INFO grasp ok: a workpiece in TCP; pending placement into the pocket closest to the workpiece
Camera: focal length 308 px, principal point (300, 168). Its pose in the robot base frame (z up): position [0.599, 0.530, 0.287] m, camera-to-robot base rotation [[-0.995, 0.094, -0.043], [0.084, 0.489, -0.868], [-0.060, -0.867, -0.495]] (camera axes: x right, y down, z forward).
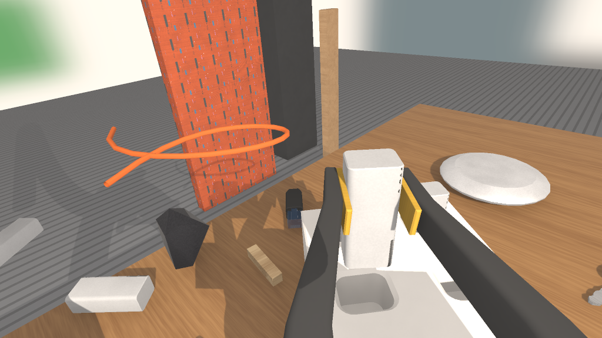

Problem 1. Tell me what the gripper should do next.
Turn the workpiece 5° anticlockwise, as seen from its top. Shift the workpiece 5.0 mm away from the viewer. Then push it straight in.

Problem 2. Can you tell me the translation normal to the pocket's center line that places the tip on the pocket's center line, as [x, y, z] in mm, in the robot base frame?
[-1.9, -4.7, 0.0]

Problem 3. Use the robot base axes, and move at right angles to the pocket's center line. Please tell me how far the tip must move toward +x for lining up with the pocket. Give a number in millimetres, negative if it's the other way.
-1.9

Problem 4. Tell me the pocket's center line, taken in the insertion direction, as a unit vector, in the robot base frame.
[0.00, 0.00, -1.00]

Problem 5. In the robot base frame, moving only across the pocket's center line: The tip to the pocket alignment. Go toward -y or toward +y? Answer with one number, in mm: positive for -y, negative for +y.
4.7

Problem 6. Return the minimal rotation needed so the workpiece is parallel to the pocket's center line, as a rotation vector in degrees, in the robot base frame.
[0, 1, 0]
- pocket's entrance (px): (364, 289)
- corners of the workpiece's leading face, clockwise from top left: (341, 244), (382, 242), (391, 266), (346, 268)
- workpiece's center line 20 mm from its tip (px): (368, 216)
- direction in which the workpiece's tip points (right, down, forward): [0.05, 0.87, 0.49]
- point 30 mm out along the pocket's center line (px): (367, 241)
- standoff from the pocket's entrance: 26.8 mm
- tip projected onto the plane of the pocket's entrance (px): (362, 298)
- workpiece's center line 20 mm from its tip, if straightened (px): (367, 216)
